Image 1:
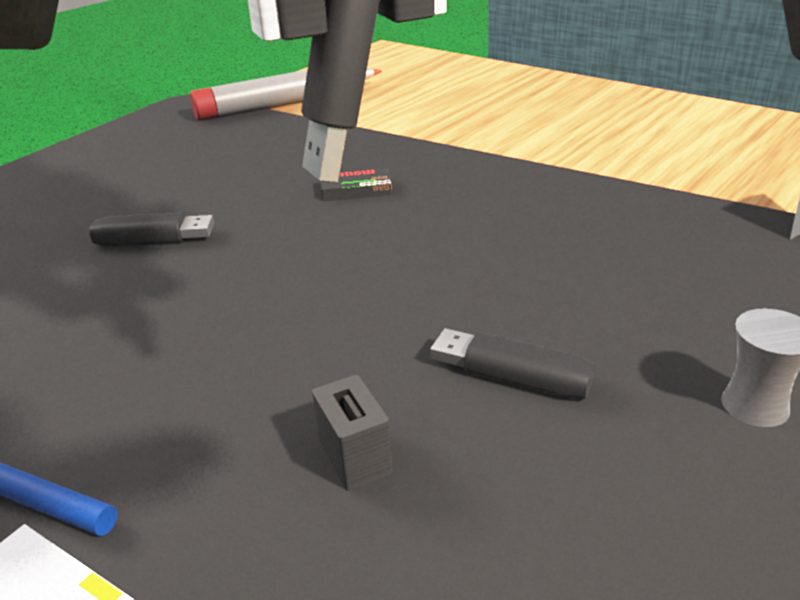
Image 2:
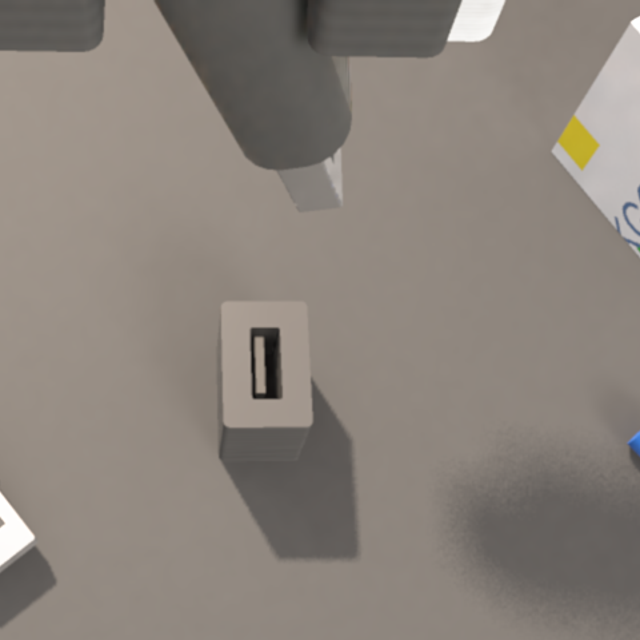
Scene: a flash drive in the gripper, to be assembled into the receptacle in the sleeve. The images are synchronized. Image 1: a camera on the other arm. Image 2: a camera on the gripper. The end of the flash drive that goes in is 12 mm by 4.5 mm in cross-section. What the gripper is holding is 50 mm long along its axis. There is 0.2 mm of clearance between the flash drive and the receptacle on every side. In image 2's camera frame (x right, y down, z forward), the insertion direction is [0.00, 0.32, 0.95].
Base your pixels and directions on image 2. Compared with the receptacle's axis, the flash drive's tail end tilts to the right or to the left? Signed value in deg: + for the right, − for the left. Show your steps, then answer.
Lower end at (319, 155)
20 mm back along its center line: (274, 52)
If it were straight, that would be at (350, 24)
The difference has a component of 67.9 px to the left
At about 12.04 px/mm, that's 67.9 / 12.04 = 5.6 mm
Its tail end leans asin(5.6 / 20) = 16° that way, so its lower end points to the right
Answer: -16
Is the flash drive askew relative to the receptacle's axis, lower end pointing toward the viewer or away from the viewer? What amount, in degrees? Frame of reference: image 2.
away, 10 deg
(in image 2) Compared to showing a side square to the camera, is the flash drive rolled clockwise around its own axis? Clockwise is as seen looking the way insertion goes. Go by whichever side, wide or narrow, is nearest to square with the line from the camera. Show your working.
Across its lower end, its midline runs from (297, 158) to (341, 152)
Square to the camera, that would run from (298, 165) to (339, 145)
So it's rolled about 20° clockwise
Answer: yes
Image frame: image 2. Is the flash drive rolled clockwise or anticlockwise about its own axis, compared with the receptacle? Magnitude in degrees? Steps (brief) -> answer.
Across its lower end, its midline runs from (297, 158) to (341, 152)
Matched to the receptacle, that would run from (297, 158) to (341, 151)
So it's rolled about 2° clockwise
Answer: clockwise, 2 deg
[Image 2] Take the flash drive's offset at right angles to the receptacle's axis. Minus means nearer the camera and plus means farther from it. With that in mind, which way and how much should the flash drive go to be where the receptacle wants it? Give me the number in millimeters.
+2.8 mm
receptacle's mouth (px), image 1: (349, 404)
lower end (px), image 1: (319, 174)
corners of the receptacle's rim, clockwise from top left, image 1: (332, 394), (348, 388), (366, 415), (349, 421)
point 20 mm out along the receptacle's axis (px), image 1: (342, 345)
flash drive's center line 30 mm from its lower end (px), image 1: (342, 35)
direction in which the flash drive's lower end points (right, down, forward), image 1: [-0.20, 0.91, 0.35]
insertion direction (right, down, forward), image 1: [0.05, 0.83, 0.56]
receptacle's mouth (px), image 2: (266, 362)
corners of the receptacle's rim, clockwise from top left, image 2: (249, 327), (279, 327), (282, 399), (251, 399)
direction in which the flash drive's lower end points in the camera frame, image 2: [0.31, 0.21, 0.93]
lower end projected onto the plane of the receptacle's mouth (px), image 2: (265, 379)
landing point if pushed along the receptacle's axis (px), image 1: (345, 398)
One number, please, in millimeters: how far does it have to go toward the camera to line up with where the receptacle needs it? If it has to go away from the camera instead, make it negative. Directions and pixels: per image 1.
+2.8 mm
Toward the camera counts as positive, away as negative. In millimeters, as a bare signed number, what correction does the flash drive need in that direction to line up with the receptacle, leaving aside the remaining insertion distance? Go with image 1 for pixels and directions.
2.8
